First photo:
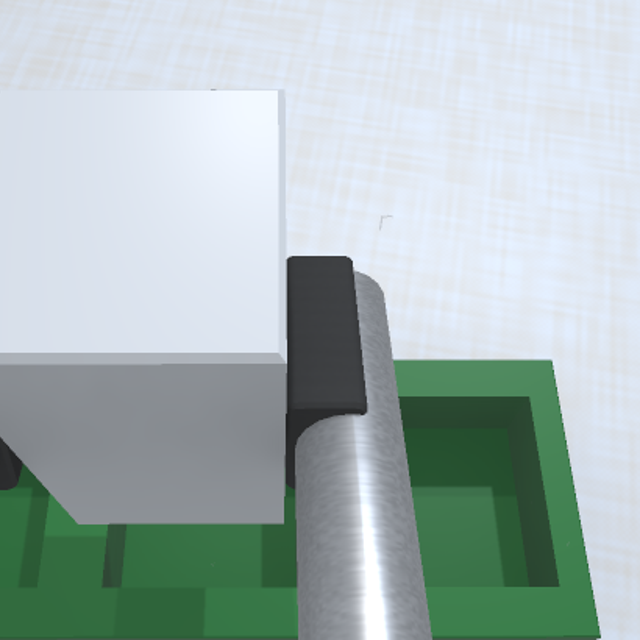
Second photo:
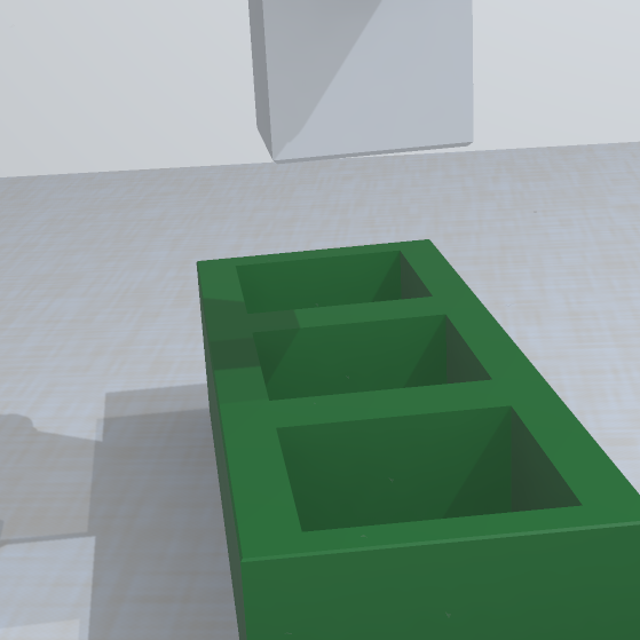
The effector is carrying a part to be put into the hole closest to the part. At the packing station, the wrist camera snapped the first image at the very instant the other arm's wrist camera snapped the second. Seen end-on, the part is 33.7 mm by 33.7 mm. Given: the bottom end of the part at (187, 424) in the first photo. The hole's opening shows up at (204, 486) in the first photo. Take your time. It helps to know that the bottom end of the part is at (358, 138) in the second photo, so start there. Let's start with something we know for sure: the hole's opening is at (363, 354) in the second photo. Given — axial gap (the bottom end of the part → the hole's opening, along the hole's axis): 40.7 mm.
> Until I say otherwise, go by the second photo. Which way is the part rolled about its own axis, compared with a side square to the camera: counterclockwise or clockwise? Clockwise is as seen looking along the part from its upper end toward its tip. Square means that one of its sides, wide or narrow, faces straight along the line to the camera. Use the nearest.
counterclockwise
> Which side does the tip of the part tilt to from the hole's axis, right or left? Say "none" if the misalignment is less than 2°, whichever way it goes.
none
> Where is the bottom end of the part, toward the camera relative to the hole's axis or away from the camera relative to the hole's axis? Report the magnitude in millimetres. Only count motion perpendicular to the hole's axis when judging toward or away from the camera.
away, 0.2 mm
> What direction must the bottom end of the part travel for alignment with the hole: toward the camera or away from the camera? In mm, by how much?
toward, 0.2 mm
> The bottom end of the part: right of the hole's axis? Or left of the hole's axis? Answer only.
right
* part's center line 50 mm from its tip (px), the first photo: (151, 300)
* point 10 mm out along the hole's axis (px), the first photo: (200, 474)
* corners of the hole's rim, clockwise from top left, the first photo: (120, 397), (296, 396), (298, 587), (101, 587)
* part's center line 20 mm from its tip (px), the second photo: (353, 22)
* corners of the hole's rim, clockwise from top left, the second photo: (252, 332), (445, 314), (492, 379), (269, 400)
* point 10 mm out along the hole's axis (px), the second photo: (361, 303)
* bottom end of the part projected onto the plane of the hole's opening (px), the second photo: (367, 353)
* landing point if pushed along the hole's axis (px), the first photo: (204, 483)
